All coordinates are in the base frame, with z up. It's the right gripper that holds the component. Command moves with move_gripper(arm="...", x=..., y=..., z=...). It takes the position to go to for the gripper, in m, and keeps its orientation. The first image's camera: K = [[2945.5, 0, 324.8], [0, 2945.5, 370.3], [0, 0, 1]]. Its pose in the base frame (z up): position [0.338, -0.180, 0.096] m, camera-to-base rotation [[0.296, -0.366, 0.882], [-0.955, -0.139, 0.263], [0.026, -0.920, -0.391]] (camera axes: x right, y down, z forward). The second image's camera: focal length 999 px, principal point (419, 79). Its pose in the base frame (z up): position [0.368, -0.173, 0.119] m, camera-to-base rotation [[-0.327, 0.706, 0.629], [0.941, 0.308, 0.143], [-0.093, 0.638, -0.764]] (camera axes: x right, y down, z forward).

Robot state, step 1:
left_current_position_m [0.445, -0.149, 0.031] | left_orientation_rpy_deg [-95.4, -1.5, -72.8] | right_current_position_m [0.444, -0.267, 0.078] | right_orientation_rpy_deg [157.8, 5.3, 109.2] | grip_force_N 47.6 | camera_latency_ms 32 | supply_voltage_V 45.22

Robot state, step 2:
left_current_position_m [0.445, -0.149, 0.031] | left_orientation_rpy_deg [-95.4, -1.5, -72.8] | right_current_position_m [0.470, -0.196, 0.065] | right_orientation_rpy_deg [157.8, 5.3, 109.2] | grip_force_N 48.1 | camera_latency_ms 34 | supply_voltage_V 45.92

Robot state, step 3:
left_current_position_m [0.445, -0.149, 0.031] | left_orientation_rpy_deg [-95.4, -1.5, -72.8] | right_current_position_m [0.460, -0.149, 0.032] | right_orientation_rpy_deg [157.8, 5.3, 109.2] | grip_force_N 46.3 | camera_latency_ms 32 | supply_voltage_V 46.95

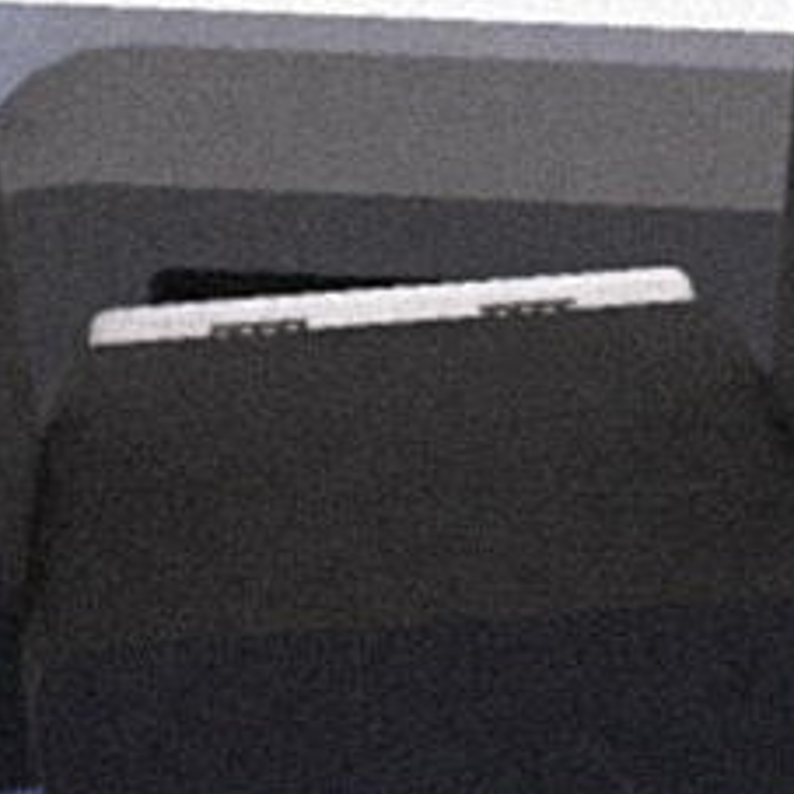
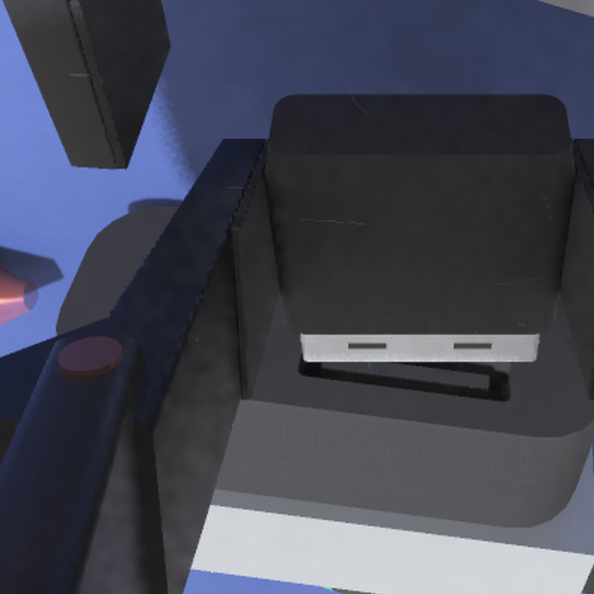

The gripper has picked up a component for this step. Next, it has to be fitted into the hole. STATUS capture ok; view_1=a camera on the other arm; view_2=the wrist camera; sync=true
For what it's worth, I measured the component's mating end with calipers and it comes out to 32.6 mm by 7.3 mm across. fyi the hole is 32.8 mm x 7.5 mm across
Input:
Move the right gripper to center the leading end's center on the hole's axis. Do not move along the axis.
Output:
move_gripper(arm="right", x=0.460, y=-0.150, z=0.027)
